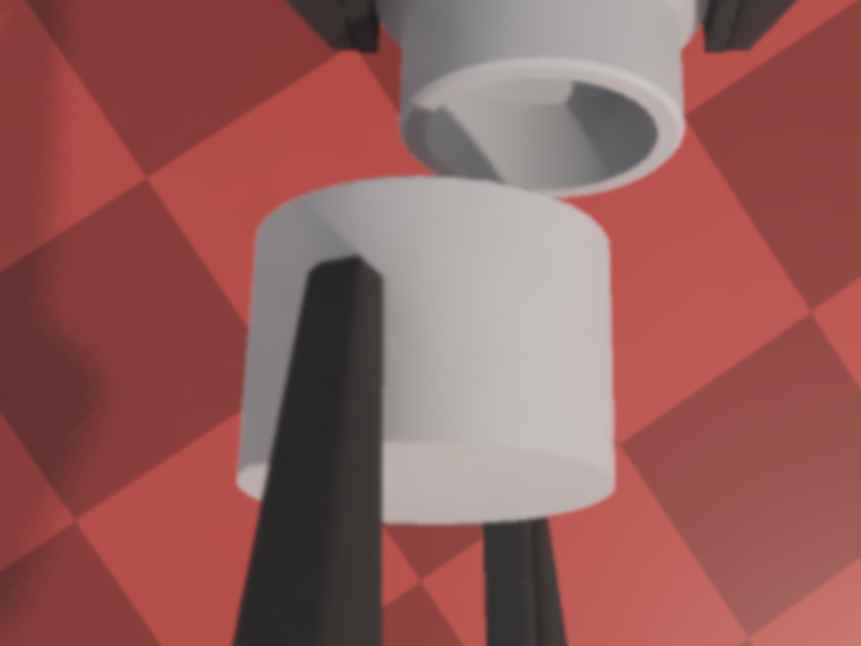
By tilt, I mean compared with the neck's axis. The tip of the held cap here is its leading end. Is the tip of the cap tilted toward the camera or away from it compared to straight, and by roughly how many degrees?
Toward the camera, 2°
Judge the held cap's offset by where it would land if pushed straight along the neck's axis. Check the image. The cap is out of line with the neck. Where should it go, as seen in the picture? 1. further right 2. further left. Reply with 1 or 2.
1
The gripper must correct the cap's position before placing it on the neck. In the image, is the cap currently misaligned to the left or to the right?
To the left
